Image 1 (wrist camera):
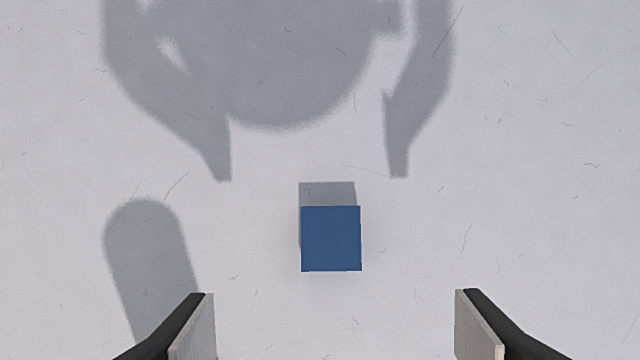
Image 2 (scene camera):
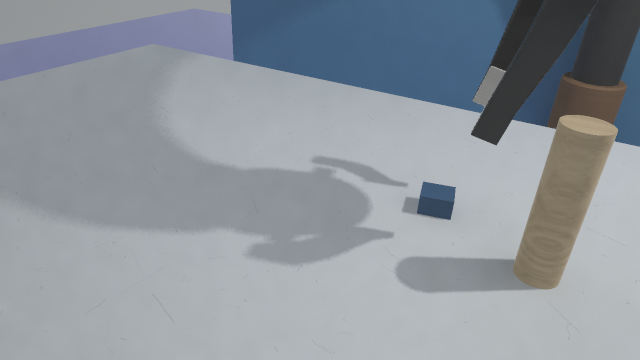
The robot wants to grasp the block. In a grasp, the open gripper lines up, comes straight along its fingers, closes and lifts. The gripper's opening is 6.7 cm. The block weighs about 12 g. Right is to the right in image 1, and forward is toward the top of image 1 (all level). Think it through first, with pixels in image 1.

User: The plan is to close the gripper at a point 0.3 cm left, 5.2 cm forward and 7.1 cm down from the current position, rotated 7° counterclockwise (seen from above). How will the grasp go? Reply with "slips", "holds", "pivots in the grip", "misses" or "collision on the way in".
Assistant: Open fingertips: [252, 184] and [399, 162]
Their height above the table: 1.6 cm
Way in: clear.
Between the pads: nothing. They close 0.3 cm to the side of it.
Answer: misses
